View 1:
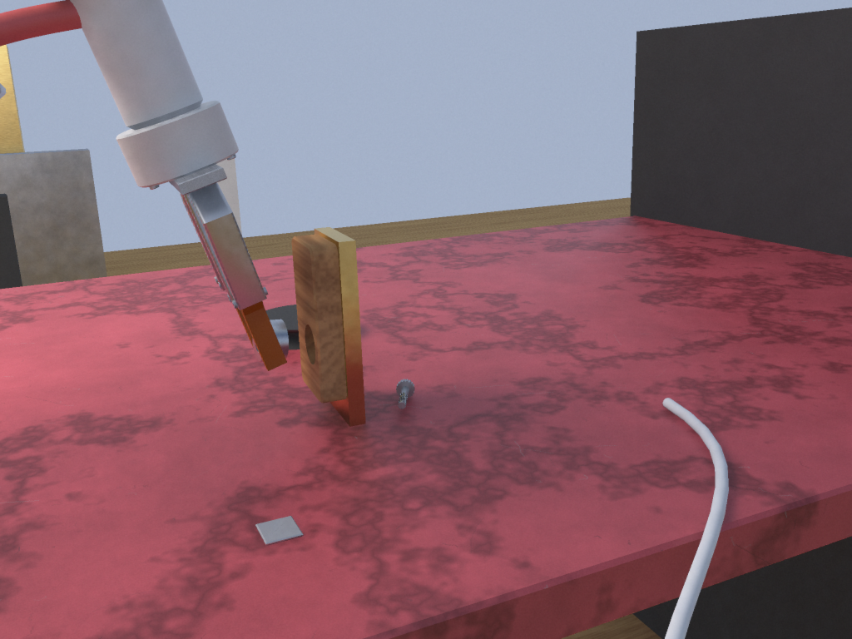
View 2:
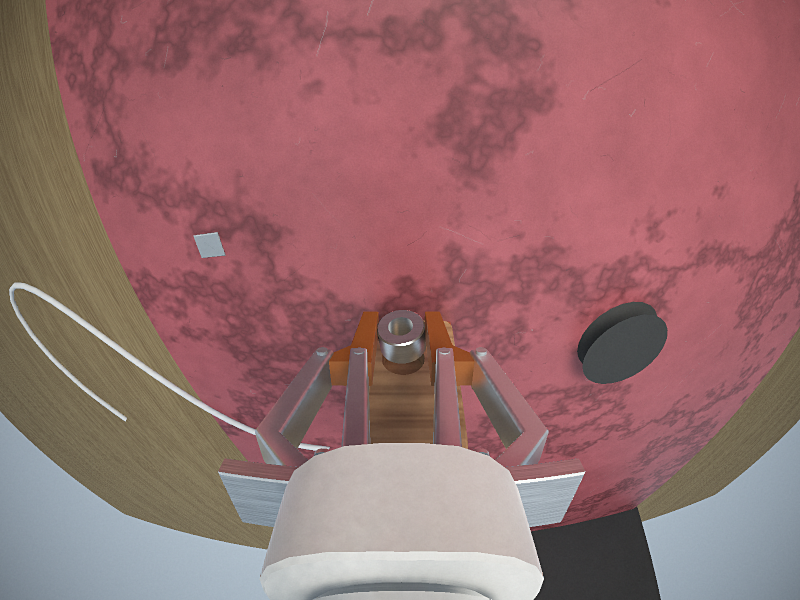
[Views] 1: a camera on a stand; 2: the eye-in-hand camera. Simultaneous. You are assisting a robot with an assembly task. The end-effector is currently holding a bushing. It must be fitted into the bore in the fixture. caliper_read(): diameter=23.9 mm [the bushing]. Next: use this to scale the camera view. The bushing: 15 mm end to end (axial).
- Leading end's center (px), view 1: (282, 339)
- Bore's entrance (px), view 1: (310, 344)
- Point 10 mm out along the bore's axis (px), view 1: (293, 346)
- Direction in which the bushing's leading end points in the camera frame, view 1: [0.88, -0.08, 0.46]
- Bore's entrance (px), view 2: (403, 358)
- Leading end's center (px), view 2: (403, 345)
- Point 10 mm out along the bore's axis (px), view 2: (403, 345)
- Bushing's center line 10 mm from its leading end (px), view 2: (401, 332)
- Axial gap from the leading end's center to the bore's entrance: 16 mm
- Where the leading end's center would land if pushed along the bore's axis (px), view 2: (403, 365)
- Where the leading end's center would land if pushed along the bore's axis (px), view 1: (309, 335)

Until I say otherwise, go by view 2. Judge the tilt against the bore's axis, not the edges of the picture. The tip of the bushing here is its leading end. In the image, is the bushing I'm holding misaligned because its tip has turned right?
Yes

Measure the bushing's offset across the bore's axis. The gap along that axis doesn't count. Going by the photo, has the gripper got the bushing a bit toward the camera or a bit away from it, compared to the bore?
A bit toward the camera, 5 mm.

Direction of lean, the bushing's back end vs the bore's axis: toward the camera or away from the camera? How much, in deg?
5° toward

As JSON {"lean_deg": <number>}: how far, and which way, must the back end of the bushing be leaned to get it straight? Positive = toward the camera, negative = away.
{"lean_deg": -5}

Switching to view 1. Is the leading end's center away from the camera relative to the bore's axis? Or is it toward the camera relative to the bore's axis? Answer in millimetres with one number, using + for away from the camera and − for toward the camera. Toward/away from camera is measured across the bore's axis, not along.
-2

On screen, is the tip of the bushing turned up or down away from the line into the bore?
down

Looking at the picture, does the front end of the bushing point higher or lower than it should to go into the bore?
lower
